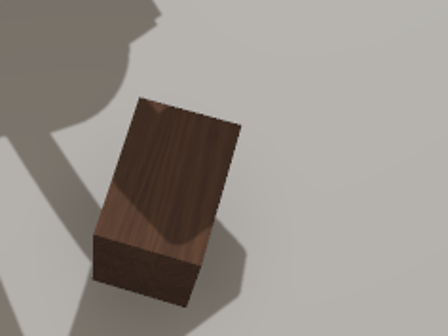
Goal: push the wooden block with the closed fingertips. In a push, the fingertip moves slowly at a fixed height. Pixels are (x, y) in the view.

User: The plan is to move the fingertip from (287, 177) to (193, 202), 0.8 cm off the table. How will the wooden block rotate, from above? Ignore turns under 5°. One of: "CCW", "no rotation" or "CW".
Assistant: CCW
